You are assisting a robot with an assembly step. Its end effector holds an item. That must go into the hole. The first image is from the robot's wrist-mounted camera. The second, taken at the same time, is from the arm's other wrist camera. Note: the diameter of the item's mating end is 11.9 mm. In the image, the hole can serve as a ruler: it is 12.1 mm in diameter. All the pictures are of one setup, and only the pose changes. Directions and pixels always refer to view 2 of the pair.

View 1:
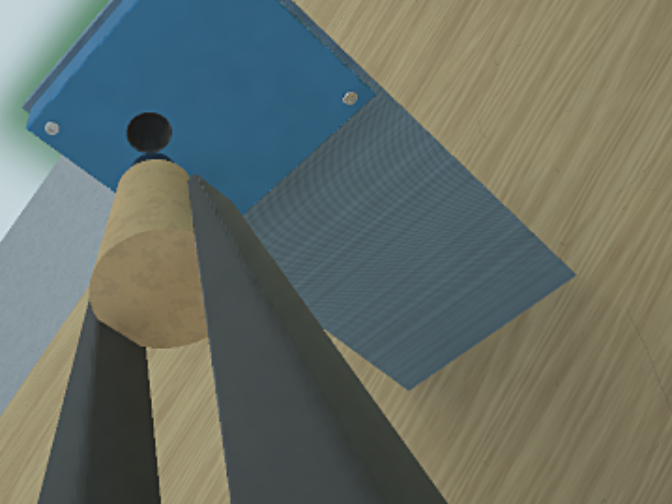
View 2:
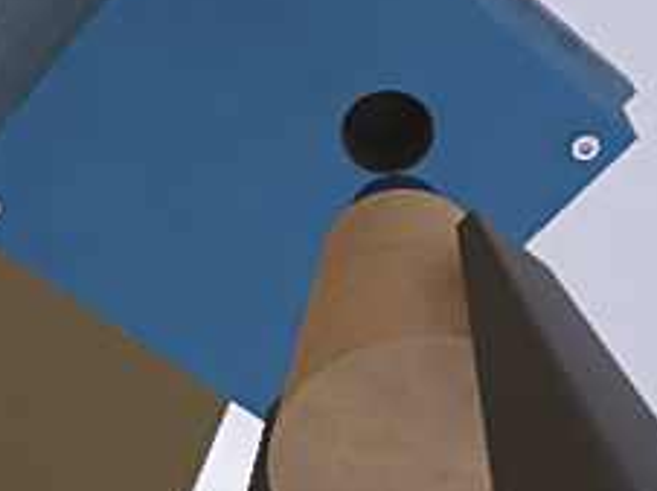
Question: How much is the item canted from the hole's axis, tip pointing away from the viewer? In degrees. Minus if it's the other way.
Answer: 0

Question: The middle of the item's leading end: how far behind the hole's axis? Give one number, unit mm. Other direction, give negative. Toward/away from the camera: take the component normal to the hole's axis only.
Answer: 0.0

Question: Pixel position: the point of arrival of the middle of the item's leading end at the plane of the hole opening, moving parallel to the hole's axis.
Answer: (387, 132)

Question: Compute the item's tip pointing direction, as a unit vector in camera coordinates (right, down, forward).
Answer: [-0.03, -0.48, 0.88]

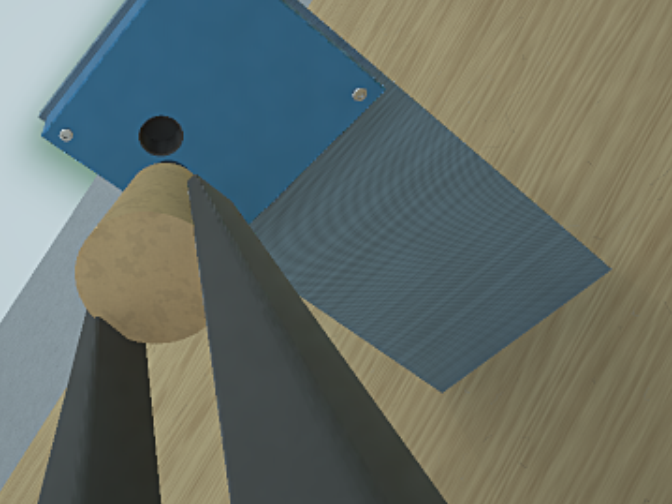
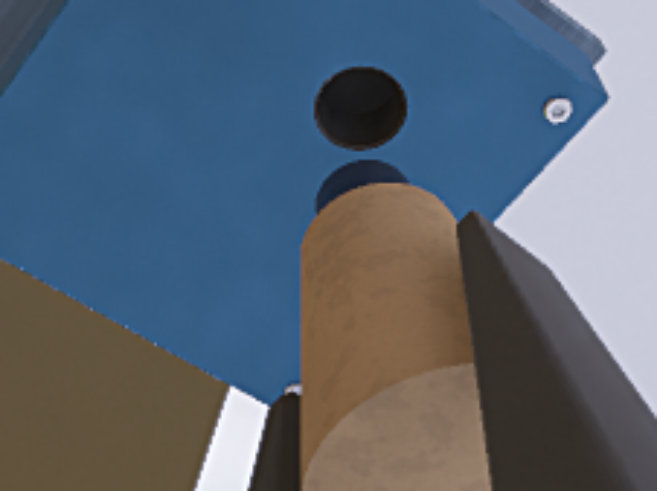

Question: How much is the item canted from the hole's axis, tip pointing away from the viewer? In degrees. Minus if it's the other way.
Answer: -5

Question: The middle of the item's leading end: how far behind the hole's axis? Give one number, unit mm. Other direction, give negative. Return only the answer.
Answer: -0.9

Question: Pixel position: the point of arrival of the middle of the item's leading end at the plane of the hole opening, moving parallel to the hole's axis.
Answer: (349, 104)

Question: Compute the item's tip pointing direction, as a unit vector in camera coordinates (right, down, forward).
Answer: [-0.18, -0.56, 0.81]
